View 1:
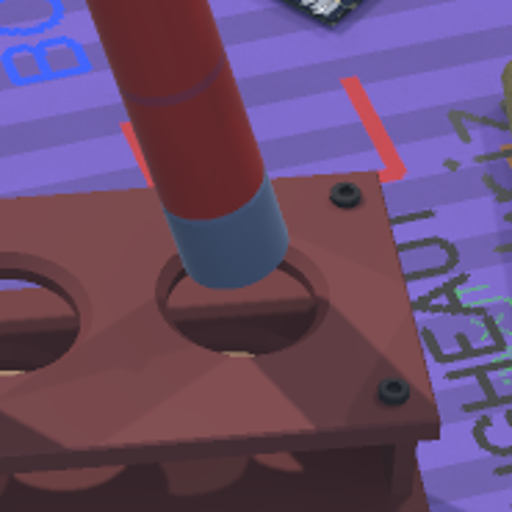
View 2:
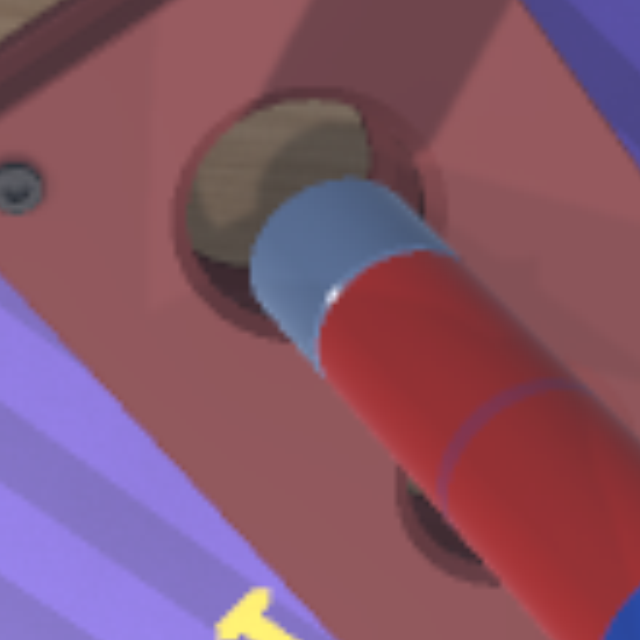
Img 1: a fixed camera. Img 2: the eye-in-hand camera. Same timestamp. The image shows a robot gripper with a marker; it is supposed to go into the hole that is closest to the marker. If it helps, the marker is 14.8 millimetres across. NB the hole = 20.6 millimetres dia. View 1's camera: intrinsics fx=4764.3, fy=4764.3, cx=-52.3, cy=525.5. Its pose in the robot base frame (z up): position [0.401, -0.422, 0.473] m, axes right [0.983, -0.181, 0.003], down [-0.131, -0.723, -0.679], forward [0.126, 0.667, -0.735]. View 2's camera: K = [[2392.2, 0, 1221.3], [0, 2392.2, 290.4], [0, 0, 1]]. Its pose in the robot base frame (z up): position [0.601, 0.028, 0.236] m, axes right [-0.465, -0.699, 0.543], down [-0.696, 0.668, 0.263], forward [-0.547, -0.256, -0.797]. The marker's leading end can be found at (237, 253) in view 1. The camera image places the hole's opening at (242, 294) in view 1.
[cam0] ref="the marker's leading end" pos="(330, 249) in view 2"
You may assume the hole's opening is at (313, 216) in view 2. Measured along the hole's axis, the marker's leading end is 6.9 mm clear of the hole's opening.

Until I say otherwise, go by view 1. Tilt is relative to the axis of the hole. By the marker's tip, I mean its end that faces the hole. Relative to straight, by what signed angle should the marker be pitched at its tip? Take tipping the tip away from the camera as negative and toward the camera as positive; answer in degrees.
+3.9°

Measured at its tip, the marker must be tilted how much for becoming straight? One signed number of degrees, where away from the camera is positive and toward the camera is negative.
-3.9°

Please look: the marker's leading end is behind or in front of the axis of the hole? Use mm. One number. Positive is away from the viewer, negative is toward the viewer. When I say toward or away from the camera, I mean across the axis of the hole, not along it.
0.7

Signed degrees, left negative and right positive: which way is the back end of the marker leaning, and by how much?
-16.2°

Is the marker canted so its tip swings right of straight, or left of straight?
Right

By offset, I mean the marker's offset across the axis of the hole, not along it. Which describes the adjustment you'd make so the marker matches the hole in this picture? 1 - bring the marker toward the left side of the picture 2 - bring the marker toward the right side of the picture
2

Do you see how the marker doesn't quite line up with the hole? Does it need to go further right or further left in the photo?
It needs to go further right.
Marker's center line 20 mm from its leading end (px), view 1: (201, 153)
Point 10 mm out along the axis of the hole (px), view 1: (246, 241)
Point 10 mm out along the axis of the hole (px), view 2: (341, 244)
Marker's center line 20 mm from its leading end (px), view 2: (431, 358)
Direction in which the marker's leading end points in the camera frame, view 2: [-0.65, -0.46, 0.61]
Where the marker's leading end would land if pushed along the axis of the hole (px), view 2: (311, 230)
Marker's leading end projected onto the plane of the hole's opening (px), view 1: (234, 289)

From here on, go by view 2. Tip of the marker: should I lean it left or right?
Right.

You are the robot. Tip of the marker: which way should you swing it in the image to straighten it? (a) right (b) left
a
